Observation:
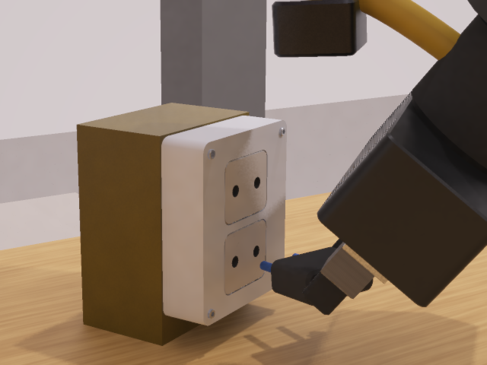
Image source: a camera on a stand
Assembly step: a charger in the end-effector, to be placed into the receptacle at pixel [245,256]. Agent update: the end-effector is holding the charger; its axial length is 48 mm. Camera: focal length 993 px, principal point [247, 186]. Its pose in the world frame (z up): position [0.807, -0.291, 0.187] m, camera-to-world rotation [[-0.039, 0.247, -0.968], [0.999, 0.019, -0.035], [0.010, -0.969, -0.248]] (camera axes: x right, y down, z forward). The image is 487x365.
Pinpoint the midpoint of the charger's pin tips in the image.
[278, 261]
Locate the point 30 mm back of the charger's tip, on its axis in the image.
[317, 273]
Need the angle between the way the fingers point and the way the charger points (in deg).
57 degrees
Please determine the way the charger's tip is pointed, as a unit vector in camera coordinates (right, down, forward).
[-0.56, -0.13, 0.82]
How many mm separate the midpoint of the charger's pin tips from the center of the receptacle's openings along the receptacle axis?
9 mm
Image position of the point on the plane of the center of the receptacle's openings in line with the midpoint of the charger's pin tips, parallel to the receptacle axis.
[262, 257]
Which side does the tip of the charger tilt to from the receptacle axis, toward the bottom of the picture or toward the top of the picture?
Up
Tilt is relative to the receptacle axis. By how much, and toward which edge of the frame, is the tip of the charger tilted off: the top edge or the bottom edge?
4° toward the top edge
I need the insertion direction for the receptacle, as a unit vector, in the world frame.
[-0.50, -0.87, 0.00]
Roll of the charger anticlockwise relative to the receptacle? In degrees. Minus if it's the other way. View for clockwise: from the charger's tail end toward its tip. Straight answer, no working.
0
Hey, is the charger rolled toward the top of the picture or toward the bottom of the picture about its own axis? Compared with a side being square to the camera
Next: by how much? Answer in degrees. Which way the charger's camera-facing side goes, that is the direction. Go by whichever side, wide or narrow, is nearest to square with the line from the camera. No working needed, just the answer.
Down, 26 degrees
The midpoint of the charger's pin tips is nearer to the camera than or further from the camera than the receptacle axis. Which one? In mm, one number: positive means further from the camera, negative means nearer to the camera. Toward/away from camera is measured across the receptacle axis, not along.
16
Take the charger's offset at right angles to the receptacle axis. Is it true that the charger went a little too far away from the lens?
Yes
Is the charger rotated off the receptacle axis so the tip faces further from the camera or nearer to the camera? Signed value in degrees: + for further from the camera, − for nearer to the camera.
24
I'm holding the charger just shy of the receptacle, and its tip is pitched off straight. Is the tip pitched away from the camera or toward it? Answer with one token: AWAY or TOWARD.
AWAY
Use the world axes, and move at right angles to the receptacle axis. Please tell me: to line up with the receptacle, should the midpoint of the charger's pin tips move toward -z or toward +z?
+z
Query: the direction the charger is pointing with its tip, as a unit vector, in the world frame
[-0.80, -0.60, -0.08]
